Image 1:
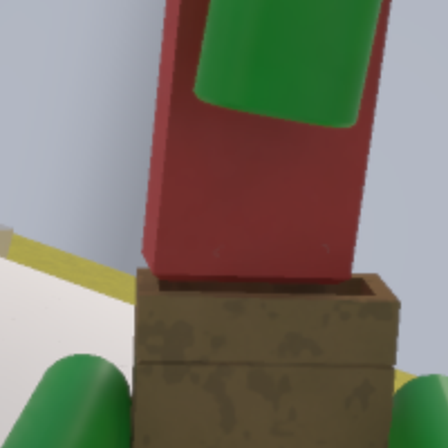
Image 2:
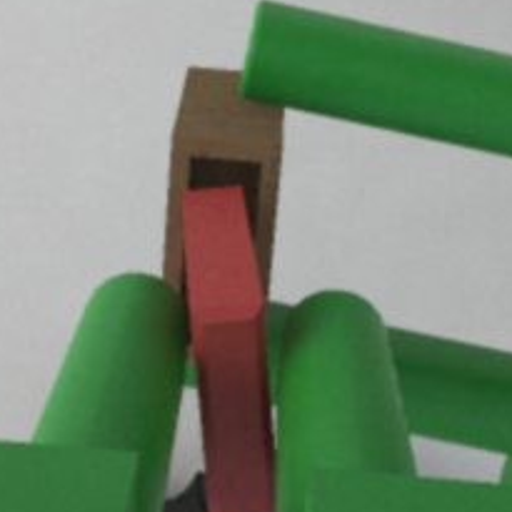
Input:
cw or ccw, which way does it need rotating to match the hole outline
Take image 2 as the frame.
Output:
cw
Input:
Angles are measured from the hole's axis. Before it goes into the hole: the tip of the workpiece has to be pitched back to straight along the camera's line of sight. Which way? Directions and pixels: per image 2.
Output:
Toward the lens
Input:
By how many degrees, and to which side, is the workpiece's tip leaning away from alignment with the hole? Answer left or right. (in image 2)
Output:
5.4 degrees, left
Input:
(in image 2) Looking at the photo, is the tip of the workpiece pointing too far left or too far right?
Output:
It's pointing too far left.
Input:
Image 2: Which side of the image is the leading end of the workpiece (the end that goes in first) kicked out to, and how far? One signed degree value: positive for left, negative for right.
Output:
5.4°
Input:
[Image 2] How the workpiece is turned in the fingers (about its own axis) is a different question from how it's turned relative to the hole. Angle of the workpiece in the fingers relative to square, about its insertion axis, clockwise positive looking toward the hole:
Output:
-9.1°
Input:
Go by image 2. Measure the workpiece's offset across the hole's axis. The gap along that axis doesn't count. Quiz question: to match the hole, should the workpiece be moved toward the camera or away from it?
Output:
Toward it
